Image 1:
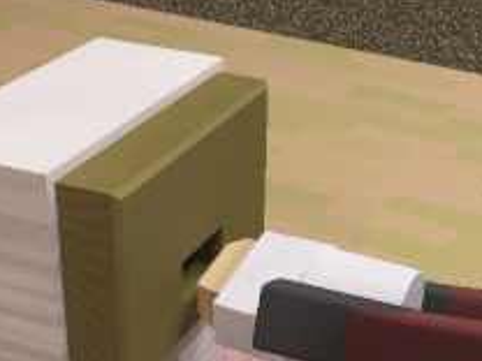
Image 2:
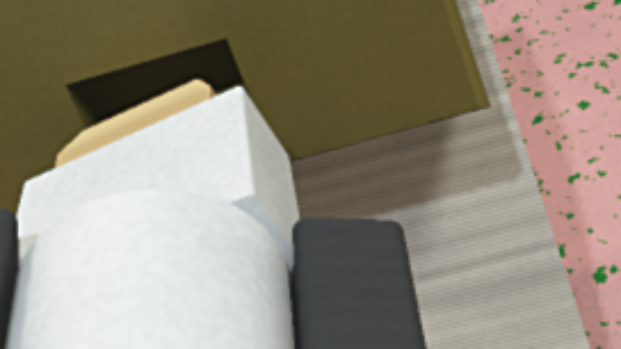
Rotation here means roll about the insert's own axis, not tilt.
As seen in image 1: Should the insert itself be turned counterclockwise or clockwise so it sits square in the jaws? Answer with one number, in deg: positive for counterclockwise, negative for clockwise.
-30
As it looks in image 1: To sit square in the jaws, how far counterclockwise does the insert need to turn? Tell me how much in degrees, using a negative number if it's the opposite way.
-30
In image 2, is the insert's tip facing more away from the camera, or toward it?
away
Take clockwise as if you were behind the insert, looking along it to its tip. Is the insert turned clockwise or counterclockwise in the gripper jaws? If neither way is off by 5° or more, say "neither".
counterclockwise
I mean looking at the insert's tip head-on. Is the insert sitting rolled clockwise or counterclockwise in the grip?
clockwise
